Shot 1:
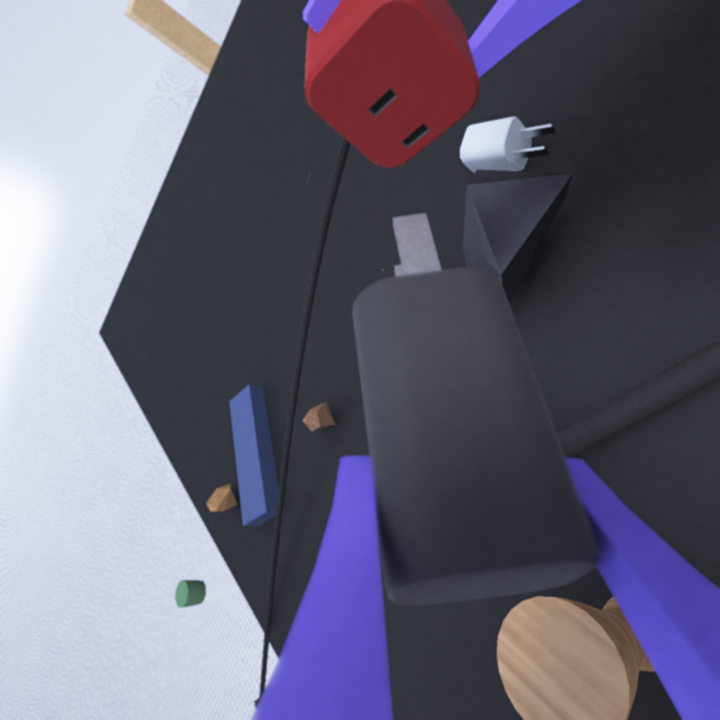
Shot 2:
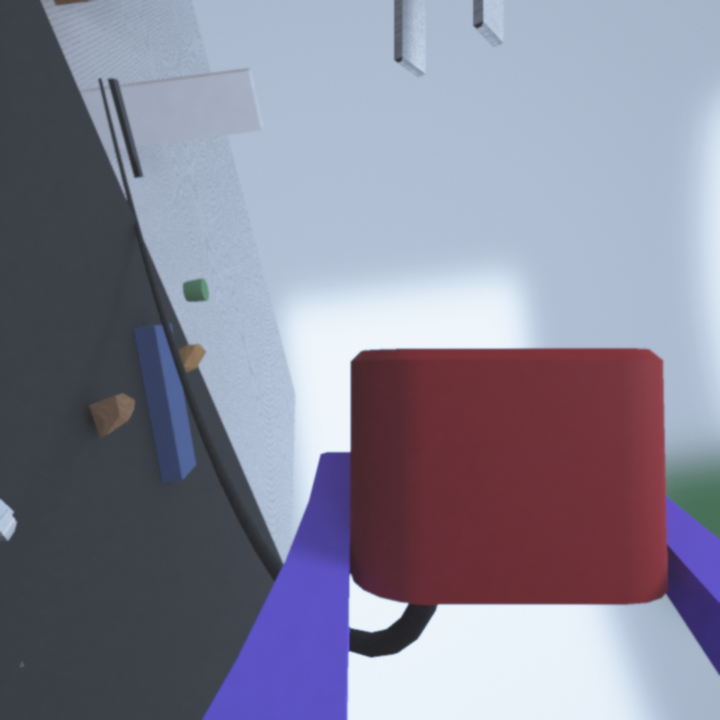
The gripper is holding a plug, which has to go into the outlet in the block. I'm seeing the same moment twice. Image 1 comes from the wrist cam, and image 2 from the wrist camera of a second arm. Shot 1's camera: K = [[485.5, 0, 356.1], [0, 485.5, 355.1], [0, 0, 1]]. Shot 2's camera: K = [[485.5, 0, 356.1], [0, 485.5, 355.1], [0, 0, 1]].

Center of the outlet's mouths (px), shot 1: x=399, y=120
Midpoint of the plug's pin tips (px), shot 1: x=408, y=242
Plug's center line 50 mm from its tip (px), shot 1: x=464, y=482
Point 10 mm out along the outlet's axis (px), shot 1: x=402, y=145
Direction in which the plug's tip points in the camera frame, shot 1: [-0.10, -0.82, 0.57]
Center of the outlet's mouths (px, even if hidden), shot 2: x=434, y=354
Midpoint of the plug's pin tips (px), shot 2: x=447, y=54
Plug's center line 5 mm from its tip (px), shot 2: x=447, y=18
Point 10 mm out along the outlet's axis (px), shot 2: x=433, y=283
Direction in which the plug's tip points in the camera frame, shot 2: [0.01, 1.00, 0.06]
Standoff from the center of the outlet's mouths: 43.3 mm
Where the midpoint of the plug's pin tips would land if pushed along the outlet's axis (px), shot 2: x=448, y=354
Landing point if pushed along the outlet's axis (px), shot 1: x=393, y=114
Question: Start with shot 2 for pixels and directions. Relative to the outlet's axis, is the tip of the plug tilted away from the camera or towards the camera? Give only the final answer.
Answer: Away
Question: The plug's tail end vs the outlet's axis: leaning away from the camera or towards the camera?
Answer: Towards
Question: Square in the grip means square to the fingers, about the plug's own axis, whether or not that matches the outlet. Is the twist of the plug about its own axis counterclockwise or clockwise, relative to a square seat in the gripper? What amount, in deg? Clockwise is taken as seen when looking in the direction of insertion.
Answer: Counterclockwise, 6°
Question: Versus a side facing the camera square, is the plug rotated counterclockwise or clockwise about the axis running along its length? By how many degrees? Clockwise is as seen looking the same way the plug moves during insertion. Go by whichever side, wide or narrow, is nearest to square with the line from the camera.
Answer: Clockwise, 29°
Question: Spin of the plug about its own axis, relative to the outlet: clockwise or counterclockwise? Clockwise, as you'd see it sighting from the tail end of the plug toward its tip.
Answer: Clockwise
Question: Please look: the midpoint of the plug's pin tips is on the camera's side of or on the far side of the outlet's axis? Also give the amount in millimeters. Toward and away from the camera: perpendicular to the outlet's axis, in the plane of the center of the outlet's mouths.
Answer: Far side, 0.4 mm
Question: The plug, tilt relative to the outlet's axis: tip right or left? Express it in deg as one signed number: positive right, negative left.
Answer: 0
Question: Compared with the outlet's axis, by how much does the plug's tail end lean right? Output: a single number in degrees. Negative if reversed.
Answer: 0
